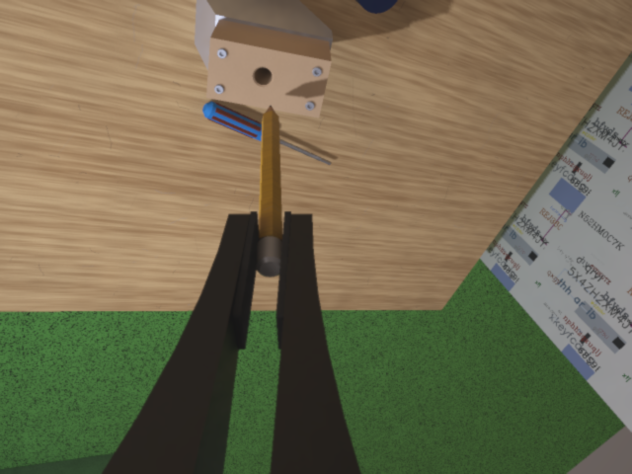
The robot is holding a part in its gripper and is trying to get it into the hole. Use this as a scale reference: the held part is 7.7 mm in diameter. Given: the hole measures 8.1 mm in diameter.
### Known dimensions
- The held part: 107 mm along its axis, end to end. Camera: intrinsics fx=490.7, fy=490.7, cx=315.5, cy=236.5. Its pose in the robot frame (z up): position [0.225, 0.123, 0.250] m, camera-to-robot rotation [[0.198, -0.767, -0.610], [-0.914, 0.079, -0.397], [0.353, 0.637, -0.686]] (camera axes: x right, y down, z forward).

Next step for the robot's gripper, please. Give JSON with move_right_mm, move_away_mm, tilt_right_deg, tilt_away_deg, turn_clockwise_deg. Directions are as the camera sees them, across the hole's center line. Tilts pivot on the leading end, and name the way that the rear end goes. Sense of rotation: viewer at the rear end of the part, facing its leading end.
{"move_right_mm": -5.1, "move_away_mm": -8.5, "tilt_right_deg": -3, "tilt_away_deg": 1, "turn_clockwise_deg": 0}
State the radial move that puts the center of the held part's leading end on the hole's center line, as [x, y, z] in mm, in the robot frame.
[8.6, 4.8, -1.7]
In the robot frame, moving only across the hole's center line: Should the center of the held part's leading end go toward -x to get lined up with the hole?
no
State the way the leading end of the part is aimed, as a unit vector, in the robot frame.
[-0.01, -0.29, -0.96]
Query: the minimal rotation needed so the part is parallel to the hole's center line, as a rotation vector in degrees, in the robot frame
[-3, -1, 0]
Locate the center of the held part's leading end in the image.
x=270, y=106
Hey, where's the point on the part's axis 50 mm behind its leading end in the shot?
x=270, y=163
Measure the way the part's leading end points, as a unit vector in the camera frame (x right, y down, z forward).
[-0.07, -0.62, 0.78]
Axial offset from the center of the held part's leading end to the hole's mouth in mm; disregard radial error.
10 mm
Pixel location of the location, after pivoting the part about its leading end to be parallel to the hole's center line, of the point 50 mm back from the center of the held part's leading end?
x=263, y=163
